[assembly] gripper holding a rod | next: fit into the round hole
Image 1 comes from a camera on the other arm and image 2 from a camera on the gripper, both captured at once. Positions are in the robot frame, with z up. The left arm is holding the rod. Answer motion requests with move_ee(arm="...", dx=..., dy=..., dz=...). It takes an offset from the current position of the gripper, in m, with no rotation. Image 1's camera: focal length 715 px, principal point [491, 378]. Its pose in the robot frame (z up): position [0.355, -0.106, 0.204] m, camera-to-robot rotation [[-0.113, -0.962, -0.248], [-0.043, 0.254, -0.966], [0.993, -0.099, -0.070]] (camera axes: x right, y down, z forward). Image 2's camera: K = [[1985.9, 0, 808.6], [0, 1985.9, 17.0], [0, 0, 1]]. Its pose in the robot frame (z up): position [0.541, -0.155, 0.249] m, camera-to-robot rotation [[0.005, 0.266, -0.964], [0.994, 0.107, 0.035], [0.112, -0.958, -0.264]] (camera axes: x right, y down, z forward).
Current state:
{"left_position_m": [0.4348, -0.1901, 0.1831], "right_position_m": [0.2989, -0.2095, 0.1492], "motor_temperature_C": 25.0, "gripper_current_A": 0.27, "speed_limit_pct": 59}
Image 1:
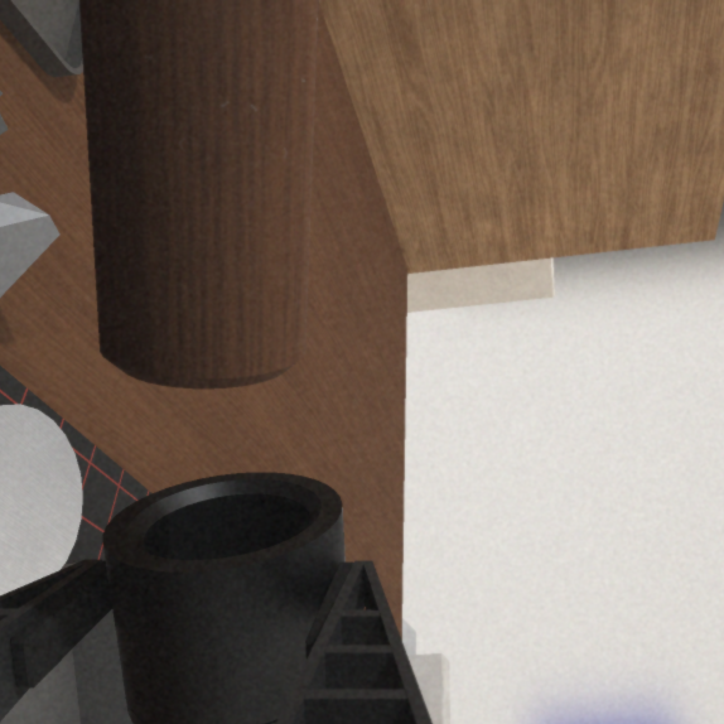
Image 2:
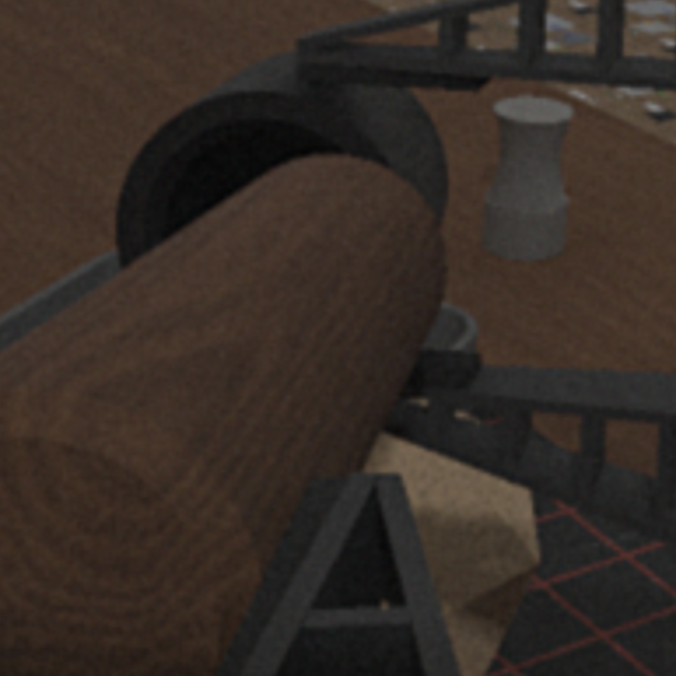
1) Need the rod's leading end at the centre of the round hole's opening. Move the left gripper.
move_ee(arm="left", dx=-0.0286, dy=-0.0147, dz=-0.0092)
